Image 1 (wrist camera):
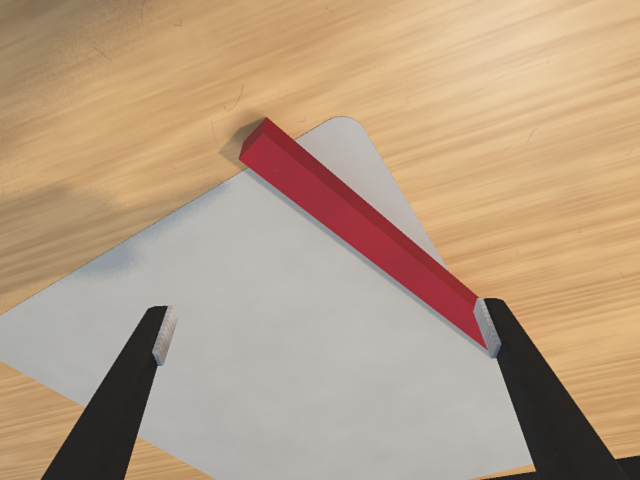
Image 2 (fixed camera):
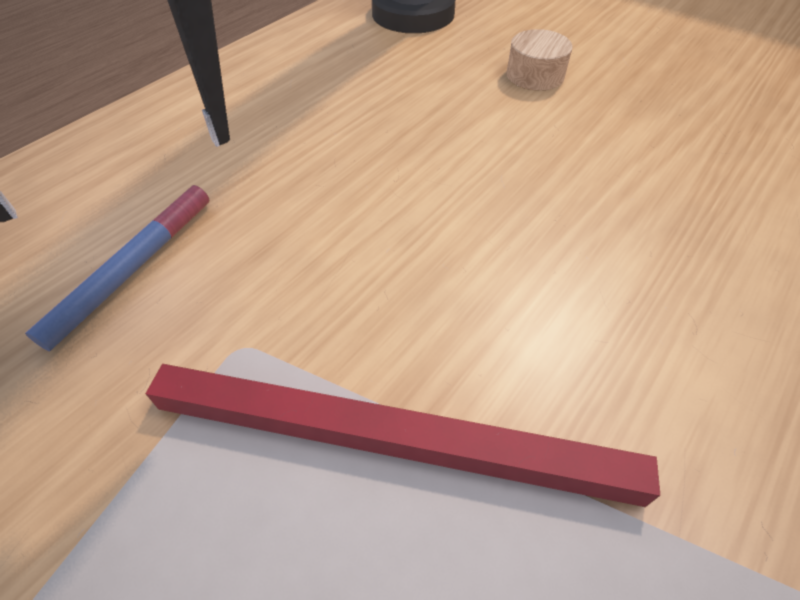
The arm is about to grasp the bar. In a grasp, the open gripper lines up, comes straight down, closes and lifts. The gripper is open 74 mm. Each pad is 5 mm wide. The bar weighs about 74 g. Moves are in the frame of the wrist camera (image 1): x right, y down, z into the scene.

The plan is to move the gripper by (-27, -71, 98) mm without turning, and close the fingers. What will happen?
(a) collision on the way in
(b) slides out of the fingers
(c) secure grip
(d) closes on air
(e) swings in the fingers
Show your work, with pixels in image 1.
Open fingertips: (187, 127) and (343, 123)
Their height above the table: 6 mm
Way in: clear.
The fingers overlap it by 12 mm from their tips.
They meet a corner or a slope.
That's too steep for friction to hold.
Answer: b

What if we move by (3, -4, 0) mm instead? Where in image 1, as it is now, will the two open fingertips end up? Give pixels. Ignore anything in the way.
(186, 295) and (485, 288)

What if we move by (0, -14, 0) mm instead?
(176, 253) and (474, 246)
